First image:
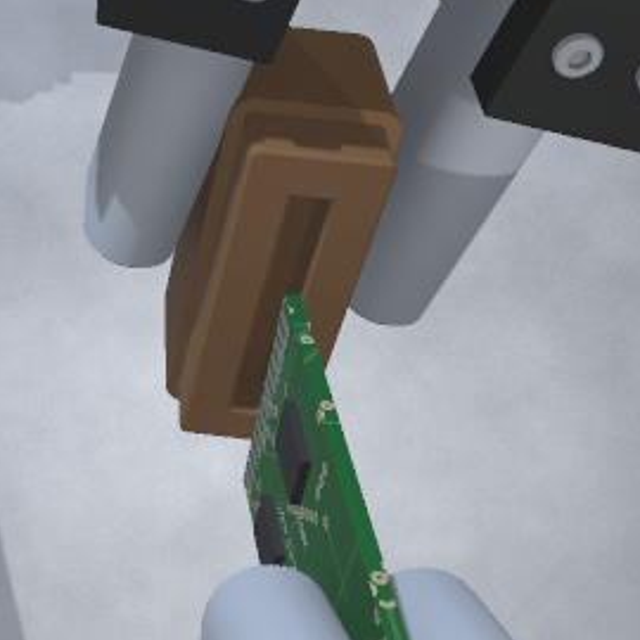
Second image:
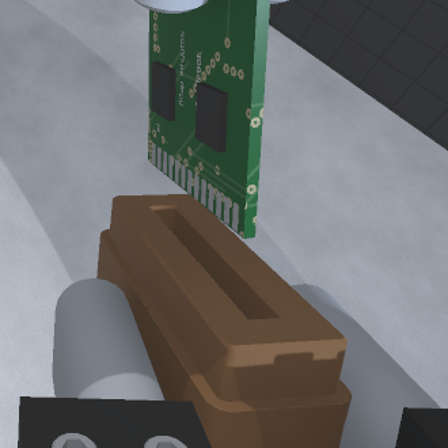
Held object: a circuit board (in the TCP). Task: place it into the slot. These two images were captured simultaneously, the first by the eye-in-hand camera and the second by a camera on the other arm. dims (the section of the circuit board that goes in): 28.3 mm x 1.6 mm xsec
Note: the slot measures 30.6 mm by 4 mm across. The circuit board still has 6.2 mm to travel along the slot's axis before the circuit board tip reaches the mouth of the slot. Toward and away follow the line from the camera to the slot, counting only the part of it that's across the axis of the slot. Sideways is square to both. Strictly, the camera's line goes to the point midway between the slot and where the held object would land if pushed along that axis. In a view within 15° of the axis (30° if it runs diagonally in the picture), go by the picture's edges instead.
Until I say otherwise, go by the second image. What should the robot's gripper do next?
Tilt the circuit board's back end 4.8 deg right and 2.7 deg to the far side, pivoting on its tip. Turn it 3.5 deg clockwise, as seen from its back end. Shift the circuit board 2.7 mm right and 5.3 mm to the near side. Then guide it straight in.
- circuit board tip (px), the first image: (269, 392)
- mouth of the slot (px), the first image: (277, 314)
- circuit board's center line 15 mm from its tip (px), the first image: (297, 503)
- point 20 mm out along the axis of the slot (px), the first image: (296, 452)
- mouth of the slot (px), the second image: (206, 252)
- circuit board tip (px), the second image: (194, 194)
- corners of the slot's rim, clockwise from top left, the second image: (152, 207), (176, 206), (281, 315), (249, 317)
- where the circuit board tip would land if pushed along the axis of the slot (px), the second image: (189, 233)
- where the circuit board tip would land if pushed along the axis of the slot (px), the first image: (264, 353)
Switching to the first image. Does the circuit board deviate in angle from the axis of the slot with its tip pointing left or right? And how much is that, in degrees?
5.3 deg left
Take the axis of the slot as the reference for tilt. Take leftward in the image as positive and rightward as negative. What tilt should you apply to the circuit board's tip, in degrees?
-5.3°
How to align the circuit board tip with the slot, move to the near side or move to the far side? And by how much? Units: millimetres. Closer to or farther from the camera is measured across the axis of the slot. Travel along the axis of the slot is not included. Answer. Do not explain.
5.6 mm to the near side
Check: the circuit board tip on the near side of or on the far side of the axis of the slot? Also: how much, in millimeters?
5.6 mm to the far side
